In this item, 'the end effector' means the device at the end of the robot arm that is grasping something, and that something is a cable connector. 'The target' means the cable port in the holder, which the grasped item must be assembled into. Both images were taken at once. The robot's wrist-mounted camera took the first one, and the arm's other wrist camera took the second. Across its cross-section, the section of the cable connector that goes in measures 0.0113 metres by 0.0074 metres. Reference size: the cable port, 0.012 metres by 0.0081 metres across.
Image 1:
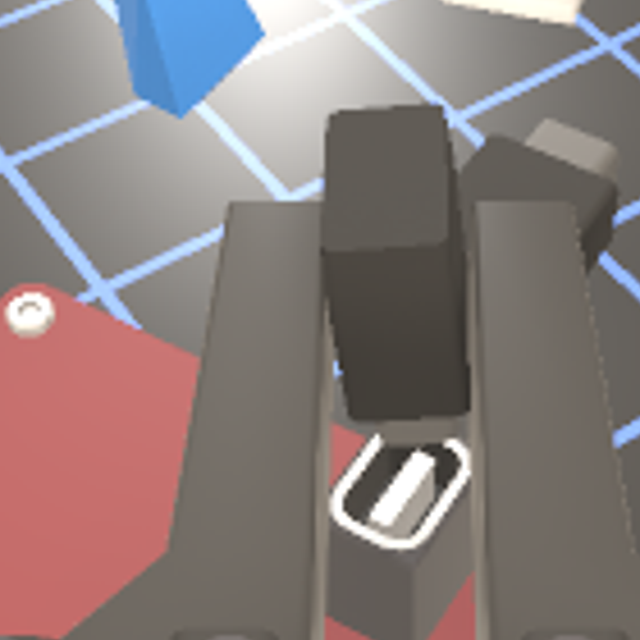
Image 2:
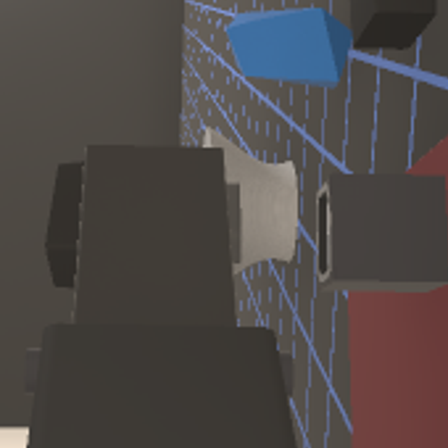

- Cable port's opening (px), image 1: (402, 483)
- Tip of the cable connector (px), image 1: (418, 398)
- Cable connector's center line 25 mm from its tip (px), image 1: (388, 196)
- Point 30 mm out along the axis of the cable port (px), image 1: (402, 273)
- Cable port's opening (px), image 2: (323, 233)
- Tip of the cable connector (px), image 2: (240, 222)
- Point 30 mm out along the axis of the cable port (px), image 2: (121, 229)
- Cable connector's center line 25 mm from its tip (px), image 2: (72, 224)
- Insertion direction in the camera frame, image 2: [1.00, 0.02, 0.02]
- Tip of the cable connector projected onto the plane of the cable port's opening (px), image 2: (324, 224)
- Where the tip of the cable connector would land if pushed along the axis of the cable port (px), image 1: (417, 478)
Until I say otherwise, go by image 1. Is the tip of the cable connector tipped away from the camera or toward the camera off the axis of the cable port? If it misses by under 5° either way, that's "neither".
neither
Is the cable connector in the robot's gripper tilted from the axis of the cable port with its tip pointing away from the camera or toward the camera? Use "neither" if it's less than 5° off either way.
neither
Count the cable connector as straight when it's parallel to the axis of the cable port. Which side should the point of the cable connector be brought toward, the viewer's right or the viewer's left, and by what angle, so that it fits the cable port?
The viewer's left, 6°
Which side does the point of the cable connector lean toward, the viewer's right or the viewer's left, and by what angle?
The viewer's right, 6°
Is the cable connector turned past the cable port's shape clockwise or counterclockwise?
counterclockwise
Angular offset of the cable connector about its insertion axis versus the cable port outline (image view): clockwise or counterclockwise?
counterclockwise
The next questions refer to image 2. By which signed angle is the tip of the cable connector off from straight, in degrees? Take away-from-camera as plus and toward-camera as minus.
-7°
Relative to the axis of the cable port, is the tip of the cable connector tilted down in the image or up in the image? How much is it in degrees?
Up, 2°
